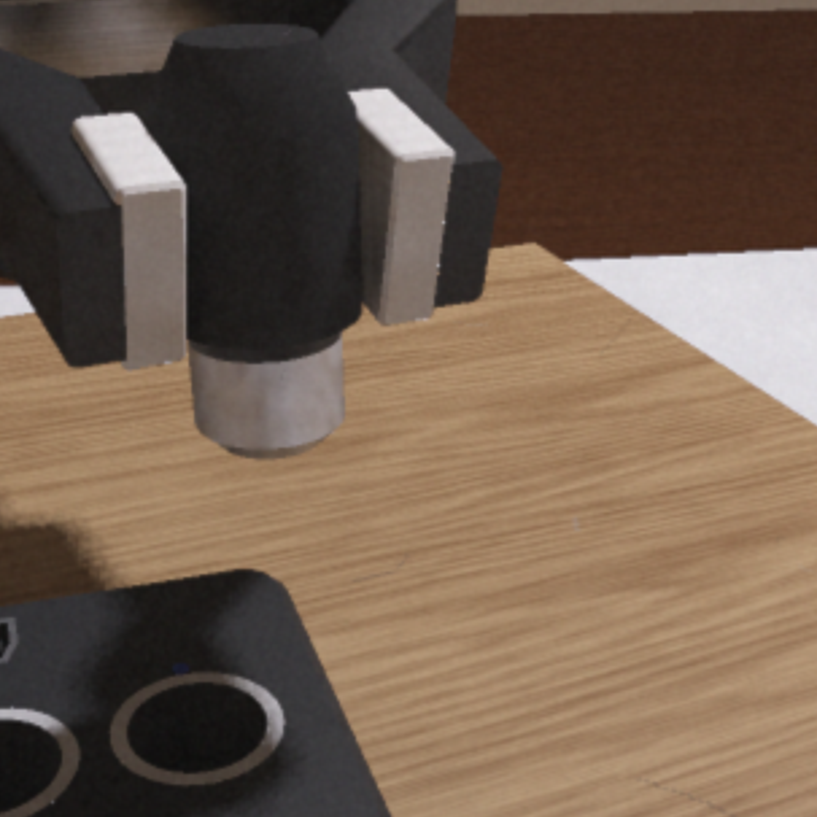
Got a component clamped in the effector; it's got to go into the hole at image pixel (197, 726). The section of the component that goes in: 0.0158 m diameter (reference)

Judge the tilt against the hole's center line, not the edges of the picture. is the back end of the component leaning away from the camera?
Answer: yes
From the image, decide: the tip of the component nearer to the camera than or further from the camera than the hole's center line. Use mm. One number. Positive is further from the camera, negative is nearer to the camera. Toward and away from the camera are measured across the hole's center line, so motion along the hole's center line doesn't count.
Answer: 3.5
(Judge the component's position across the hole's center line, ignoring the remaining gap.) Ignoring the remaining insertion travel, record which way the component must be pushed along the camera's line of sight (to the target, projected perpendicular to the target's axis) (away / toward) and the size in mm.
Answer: Toward, 3.5 mm
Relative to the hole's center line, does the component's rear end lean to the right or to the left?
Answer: Left
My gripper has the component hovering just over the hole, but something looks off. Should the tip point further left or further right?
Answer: Further left.
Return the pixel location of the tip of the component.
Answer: (271, 436)
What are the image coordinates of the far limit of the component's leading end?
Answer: (268, 414)
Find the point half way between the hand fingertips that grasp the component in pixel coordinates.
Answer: (291, 261)
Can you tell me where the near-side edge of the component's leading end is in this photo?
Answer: (274, 459)
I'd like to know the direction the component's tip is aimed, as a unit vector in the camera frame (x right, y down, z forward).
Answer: [0.02, 0.89, 0.46]
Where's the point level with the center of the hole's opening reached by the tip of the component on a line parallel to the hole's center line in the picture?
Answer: (279, 701)
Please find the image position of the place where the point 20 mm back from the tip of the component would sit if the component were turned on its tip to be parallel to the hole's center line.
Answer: (266, 256)
